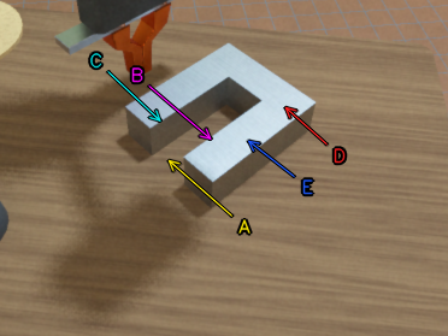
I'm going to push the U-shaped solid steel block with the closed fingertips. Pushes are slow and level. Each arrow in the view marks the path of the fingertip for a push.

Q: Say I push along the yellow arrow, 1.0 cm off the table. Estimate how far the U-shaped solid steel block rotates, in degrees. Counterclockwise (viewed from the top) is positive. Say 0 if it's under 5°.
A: -29
